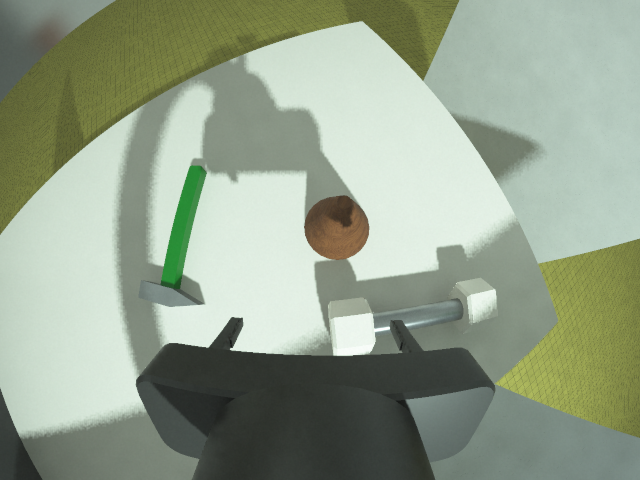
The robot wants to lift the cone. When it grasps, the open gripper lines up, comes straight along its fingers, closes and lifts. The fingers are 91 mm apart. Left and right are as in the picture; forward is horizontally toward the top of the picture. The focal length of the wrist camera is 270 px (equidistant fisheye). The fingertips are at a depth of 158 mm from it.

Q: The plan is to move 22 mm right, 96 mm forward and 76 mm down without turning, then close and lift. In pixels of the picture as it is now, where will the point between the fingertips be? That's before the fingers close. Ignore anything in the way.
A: (340, 211)

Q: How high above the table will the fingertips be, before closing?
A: 50 mm

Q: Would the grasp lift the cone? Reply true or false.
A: true
